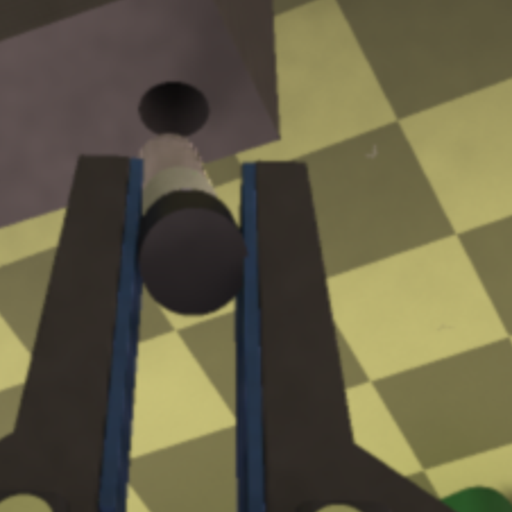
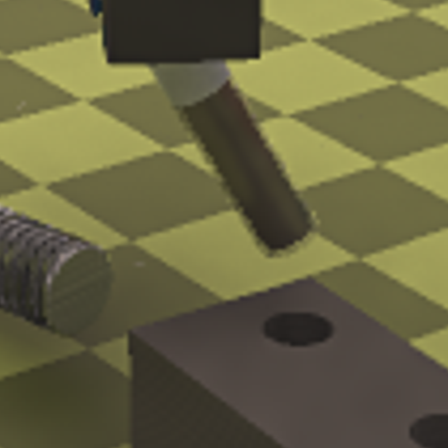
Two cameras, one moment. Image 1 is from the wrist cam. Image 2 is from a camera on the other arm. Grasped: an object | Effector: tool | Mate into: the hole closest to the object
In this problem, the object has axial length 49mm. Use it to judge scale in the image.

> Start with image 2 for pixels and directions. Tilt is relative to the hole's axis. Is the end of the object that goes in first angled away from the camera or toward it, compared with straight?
away

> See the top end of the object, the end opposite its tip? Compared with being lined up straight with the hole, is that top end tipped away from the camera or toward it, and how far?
Toward the camera, 2 degrees.
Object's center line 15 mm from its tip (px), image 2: [235, 145]
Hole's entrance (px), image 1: [173, 110]
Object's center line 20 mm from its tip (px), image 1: [176, 197]
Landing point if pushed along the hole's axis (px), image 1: [171, 102]
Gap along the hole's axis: 13.0 mm
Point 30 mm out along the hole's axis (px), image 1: [165, 267]

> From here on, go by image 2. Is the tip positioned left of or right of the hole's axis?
Left

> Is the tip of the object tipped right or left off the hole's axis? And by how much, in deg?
29° right

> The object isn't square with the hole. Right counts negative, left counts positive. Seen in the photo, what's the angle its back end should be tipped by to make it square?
-29°
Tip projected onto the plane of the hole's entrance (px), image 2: [289, 330]
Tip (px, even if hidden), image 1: [168, 165]
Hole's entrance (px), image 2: [297, 328]
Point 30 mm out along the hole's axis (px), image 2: [304, 116]
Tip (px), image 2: [291, 240]

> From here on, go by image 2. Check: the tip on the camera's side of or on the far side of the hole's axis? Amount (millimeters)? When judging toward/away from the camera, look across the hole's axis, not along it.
0.6 mm to the camera's side

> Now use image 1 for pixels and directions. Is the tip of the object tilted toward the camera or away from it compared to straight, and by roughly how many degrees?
Away from the camera, 29°

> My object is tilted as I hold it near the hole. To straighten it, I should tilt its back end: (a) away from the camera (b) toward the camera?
a
